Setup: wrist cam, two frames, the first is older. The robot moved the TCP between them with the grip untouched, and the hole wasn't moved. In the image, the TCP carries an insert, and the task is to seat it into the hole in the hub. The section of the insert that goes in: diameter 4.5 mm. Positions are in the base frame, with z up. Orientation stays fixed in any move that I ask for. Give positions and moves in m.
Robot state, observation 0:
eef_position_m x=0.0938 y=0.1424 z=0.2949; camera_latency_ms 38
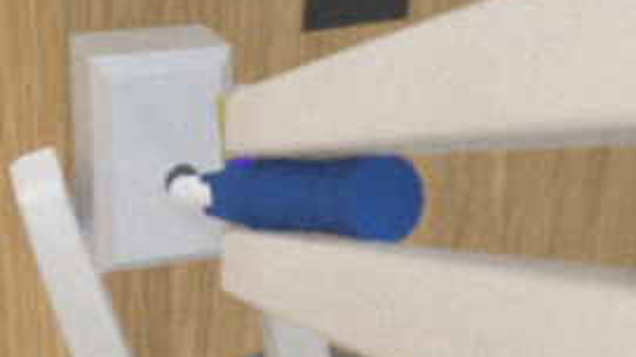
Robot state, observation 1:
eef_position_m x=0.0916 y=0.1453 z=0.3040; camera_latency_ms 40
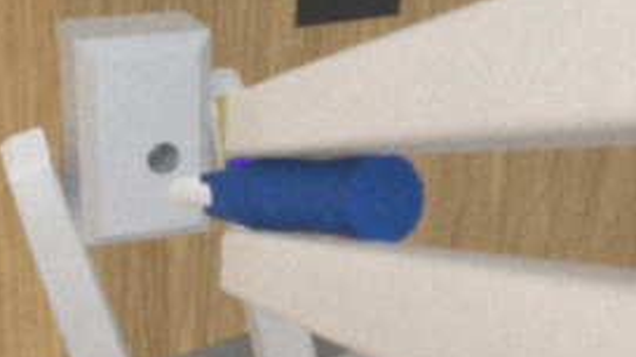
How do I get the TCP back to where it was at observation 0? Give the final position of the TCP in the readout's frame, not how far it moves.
x=0.0938 y=0.1424 z=0.2949
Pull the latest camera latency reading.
40 ms
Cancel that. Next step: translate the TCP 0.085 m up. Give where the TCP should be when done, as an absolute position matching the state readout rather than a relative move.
x=0.0916 y=0.1453 z=0.3890
